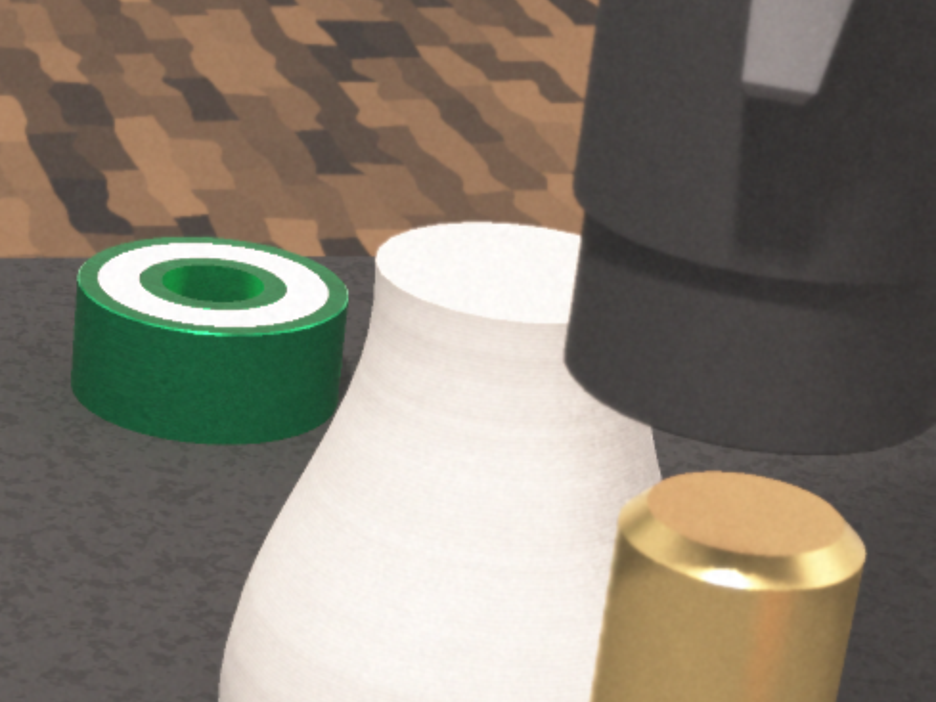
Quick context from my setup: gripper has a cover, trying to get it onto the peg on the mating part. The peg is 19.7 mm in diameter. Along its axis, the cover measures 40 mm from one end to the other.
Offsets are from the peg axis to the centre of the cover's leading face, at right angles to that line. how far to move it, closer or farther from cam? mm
farther, 1.3 mm
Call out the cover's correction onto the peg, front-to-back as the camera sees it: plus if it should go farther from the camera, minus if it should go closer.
+1.3 mm
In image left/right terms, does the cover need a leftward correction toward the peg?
No
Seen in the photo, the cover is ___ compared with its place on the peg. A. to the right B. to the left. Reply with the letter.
B
